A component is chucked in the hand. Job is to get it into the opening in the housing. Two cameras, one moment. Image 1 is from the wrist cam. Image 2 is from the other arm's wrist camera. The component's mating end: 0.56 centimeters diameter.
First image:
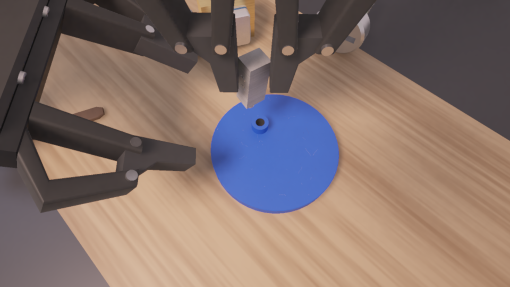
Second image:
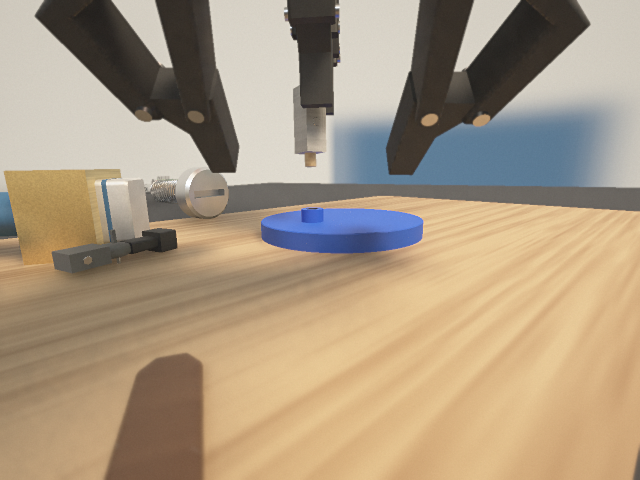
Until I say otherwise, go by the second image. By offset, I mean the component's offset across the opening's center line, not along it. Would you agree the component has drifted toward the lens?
Yes
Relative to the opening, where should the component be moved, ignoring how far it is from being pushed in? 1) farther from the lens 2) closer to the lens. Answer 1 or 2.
1
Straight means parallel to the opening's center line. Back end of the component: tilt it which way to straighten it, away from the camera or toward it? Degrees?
Toward the camera, 4.4°
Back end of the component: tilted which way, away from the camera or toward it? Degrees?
Away from the camera, 4.4°
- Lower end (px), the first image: (249, 104)
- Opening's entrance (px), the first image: (260, 122)
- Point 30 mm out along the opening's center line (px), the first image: (261, 95)
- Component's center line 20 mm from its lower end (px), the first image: (252, 82)
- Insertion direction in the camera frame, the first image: [-0.01, 0.44, 0.90]
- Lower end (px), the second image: (310, 166)
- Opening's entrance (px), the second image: (312, 208)
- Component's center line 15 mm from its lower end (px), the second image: (309, 134)
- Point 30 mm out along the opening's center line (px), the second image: (311, 149)
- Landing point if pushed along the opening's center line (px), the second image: (311, 210)
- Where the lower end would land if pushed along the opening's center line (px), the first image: (249, 122)
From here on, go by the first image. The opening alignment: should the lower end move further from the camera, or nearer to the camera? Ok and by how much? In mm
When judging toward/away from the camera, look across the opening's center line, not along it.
0.3 mm further
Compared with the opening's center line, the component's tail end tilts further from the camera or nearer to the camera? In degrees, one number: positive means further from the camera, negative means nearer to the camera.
+0.6
